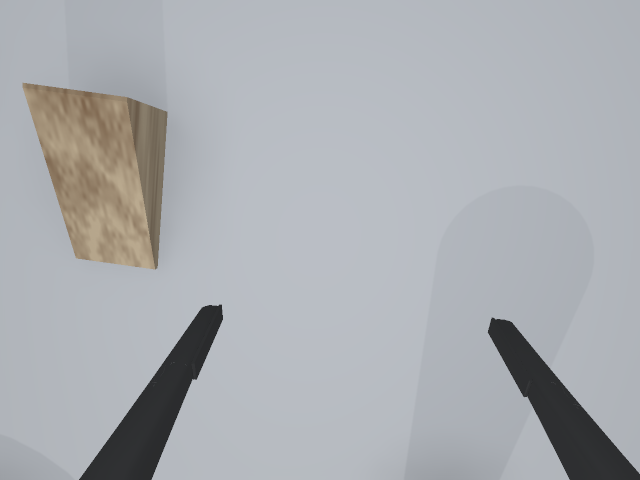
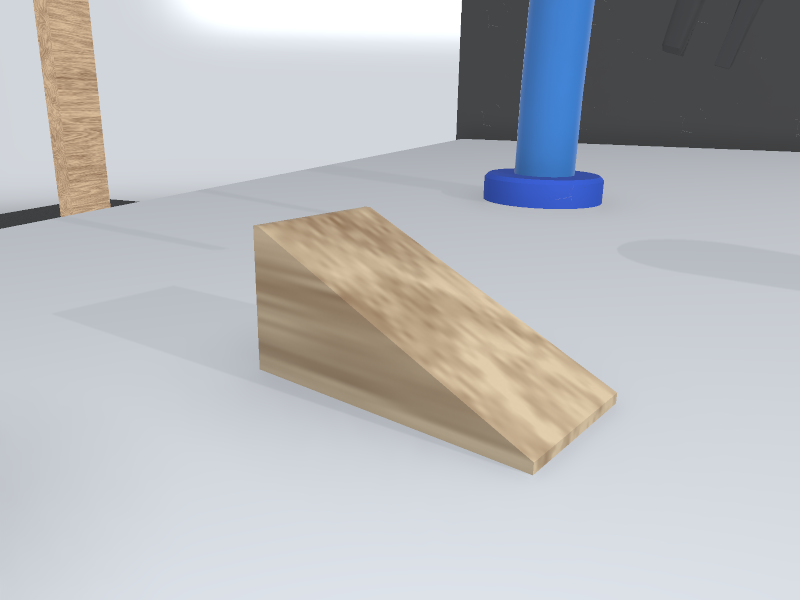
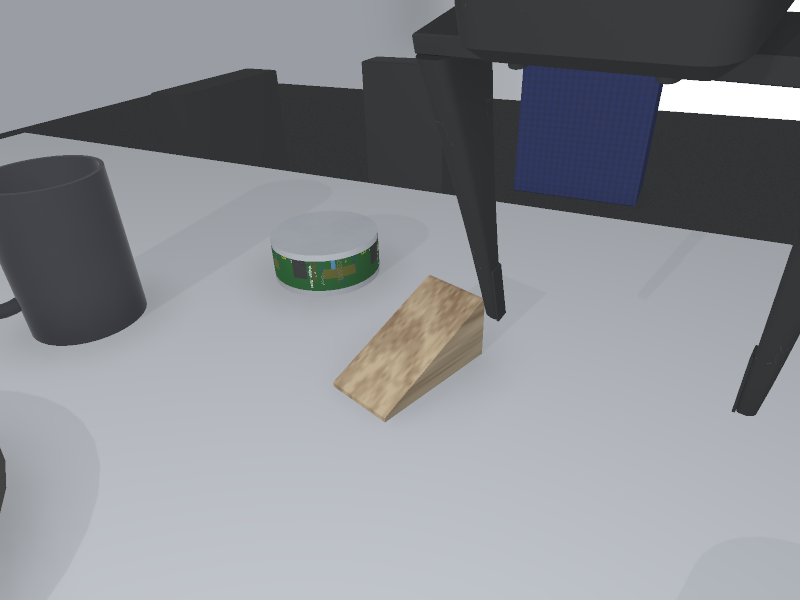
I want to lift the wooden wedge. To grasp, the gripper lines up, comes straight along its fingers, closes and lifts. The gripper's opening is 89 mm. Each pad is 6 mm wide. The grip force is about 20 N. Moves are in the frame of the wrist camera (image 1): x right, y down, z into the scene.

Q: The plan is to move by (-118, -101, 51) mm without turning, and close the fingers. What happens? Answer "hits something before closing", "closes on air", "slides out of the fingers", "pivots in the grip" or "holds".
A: slides out of the fingers

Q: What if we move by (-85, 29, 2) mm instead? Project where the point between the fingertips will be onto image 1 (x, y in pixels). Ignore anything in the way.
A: (104, 403)

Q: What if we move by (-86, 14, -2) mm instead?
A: (95, 361)
